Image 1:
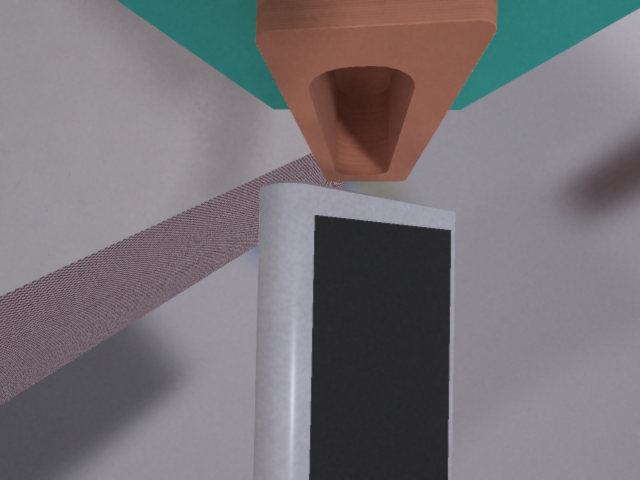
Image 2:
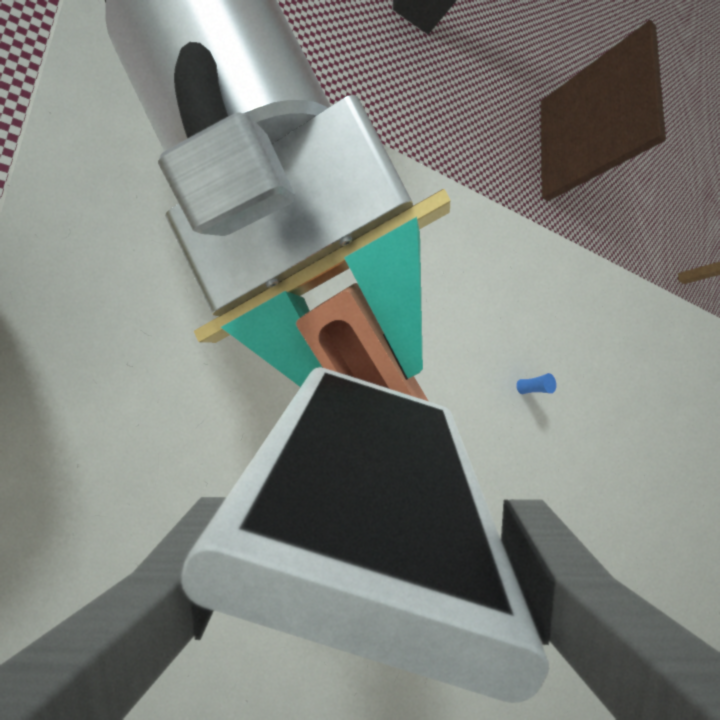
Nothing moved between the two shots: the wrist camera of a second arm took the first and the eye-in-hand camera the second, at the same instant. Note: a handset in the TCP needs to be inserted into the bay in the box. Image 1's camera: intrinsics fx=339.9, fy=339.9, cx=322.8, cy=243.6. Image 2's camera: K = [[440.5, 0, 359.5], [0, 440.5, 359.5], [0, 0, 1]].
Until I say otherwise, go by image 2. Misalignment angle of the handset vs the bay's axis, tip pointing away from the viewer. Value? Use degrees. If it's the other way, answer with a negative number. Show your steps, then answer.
If it were straight, the handset would be seen about 19° from end-on
It's seen about 19° from end-on
Its back end leans 19 - 19 = 0°
Final answer: 0
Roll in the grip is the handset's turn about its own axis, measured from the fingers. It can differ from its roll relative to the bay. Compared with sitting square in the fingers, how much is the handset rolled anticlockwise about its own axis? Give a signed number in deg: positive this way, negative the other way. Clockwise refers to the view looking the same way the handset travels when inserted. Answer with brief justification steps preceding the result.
Across its tip, its midline runs from x=310, y=378 to x=449, y=422
Square in the fingers, that would run from x=307, y=399 to x=453, y=401
So it's rolled about 18° clockwise
Final answer: -18
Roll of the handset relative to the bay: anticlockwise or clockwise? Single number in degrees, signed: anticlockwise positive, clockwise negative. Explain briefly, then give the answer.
Across its tip, its midline runs from x=310, y=378 to x=449, y=422
Matched to the bay, that would run from x=341, y=338 to x=415, y=458
So it's rolled about 41° anticlockwise
Final answer: 41
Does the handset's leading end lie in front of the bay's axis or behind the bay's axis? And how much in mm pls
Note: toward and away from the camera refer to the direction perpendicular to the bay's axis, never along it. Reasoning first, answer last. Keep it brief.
Image 2: tip at x=379, y=400, bay at x=367, y=386
Image 1: tip at x=376, y=201, bay at x=361, y=143
Let g be the gap along the axis, d the offset away from image 2's camera, and s the offset to the right in image 2
s ≈ 5.2 mm
In image 2 it looks 4.1 mm out along the axis: 0.29 g + 0.95 d - 0.05 s = 4.1
In image 1 it looks 11.6 mm out along the axis: 0.95 g + 0.24 d + 0.18 s = 11.6
Solving: g = 10.9 mm, d = 1.3 mm
Final answer: behind, 1.3 mm
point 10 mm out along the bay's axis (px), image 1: x=360, y=193
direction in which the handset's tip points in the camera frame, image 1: [0.02, -1.00, 0.02]
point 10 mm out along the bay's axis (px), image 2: x=365, y=394
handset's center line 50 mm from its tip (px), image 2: x=375, y=464
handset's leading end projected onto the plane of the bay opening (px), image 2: x=380, y=391
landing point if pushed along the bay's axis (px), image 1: x=377, y=149
